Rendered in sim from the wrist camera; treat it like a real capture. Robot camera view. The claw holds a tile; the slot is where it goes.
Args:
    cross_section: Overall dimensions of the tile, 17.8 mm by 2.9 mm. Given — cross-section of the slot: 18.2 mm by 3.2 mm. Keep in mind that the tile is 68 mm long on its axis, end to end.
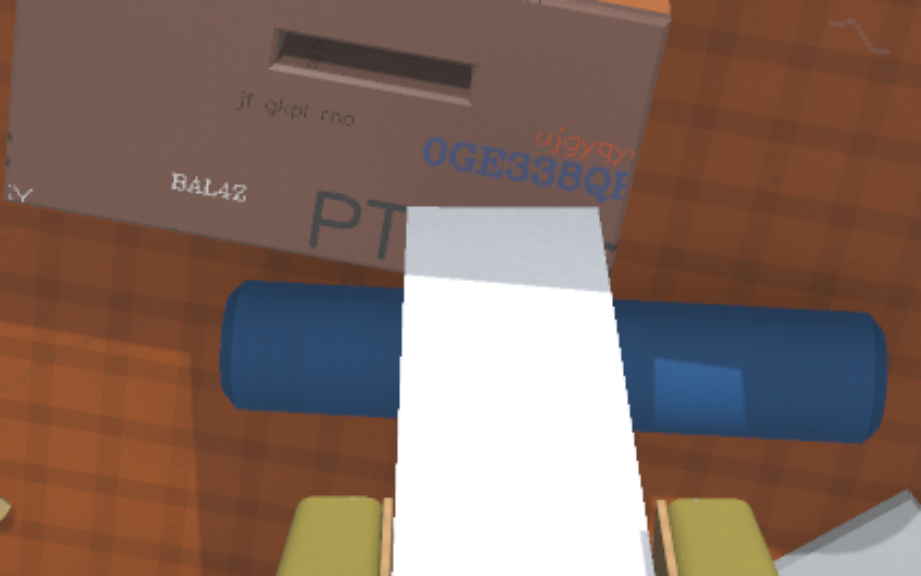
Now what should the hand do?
Swing the tile's rear end 4° to the left, pivoting on its leading end. Twist it 9° clockwise, as seen from its rear end. Move the tile 14.3 mm to the left and 11.7 mm nearer to the camera. Then push it straight in.
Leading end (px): (502, 220)
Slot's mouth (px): (373, 67)
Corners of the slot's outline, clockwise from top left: (278, 33), (473, 69), (467, 100), (274, 65)
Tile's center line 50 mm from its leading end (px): (520, 542)
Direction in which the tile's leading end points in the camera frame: [0.00, -0.47, 0.88]
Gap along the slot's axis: 2.8 mm
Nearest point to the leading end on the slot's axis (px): (370, 78)
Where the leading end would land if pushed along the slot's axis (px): (503, 206)
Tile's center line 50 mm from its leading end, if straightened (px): (470, 535)
